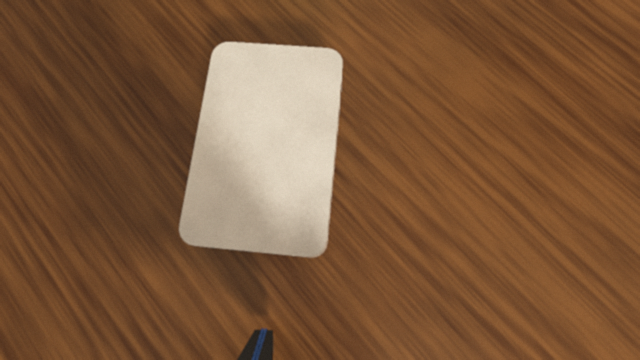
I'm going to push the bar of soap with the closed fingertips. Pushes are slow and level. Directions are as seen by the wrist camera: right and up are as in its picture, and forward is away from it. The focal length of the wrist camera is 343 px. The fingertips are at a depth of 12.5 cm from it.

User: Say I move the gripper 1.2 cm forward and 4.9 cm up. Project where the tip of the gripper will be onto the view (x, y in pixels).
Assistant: (269, 198)

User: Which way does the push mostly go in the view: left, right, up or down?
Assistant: up

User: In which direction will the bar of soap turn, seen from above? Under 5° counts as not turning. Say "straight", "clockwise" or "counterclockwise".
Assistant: straight

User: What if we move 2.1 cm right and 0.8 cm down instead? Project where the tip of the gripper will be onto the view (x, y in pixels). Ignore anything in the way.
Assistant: (321, 358)

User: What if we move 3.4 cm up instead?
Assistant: (264, 243)

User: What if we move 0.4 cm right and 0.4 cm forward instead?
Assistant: (278, 330)
